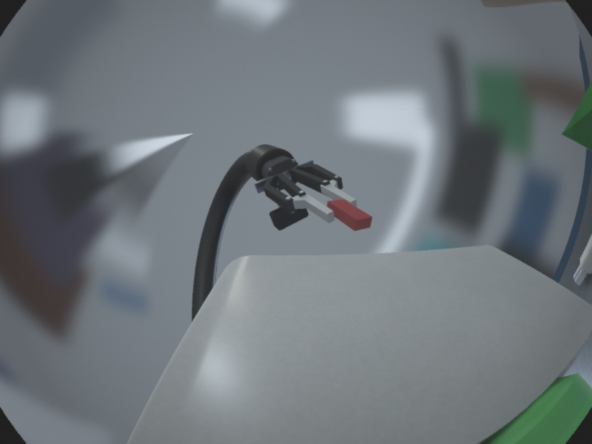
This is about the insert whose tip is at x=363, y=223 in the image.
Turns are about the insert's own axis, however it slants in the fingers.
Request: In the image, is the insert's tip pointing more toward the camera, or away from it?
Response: Toward

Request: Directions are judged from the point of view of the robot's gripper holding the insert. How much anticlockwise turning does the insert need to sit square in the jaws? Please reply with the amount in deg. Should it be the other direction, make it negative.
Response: -19

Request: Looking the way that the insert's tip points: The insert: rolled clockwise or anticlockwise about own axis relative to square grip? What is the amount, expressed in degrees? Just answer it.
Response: 19 degrees anticlockwise

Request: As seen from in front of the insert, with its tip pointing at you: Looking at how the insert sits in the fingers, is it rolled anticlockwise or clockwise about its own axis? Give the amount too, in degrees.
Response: 19 degrees clockwise

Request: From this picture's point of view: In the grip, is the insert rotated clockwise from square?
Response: Yes
